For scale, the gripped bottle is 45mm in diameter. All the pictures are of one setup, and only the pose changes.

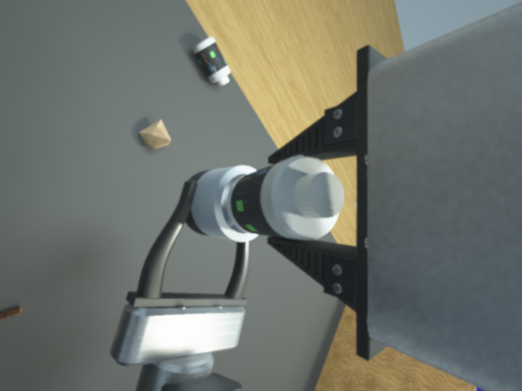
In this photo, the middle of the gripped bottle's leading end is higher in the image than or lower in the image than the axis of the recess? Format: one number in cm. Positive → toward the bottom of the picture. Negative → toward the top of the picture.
0.0
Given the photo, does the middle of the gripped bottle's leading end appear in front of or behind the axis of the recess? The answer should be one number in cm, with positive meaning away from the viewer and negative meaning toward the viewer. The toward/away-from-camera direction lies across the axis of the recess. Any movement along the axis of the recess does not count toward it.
0.1
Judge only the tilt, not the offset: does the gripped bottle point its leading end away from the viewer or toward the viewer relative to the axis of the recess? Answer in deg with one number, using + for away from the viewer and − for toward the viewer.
19
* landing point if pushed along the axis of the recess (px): [246, 203]
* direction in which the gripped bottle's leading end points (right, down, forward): [-0.46, 0.08, 0.88]

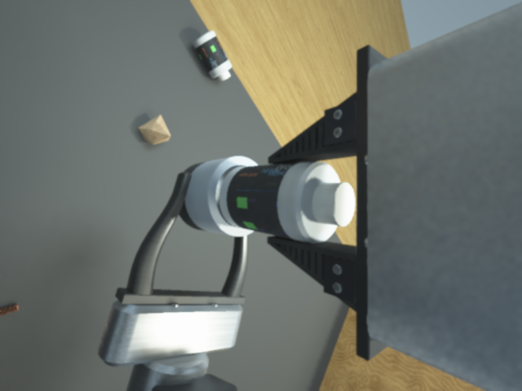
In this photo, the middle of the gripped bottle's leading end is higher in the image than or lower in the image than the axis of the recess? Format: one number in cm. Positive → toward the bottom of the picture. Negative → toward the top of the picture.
0.1
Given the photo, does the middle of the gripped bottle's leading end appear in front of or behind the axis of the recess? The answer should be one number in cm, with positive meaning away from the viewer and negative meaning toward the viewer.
0.0
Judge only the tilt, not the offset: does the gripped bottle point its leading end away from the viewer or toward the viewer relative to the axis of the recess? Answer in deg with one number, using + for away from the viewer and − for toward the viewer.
1
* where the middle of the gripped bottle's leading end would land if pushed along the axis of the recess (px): [242, 197]
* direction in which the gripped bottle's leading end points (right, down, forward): [-0.70, -0.04, 0.72]

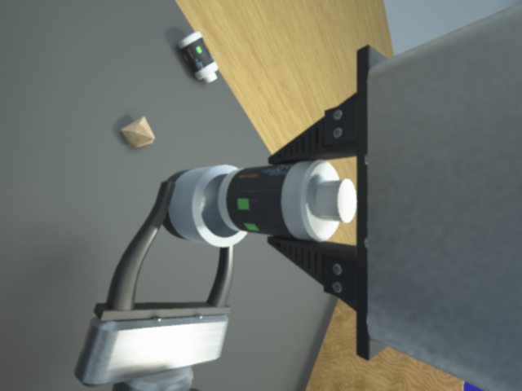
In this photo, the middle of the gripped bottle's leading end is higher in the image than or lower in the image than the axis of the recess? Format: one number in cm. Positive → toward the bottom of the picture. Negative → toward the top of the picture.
-0.4
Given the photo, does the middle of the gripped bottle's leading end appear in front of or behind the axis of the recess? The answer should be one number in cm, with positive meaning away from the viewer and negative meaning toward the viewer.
0.7
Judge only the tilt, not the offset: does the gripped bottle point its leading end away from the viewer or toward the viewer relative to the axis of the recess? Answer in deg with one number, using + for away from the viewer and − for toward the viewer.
0
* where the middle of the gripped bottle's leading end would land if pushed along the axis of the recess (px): [234, 199]
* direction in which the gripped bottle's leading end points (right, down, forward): [-0.74, 0.01, 0.67]
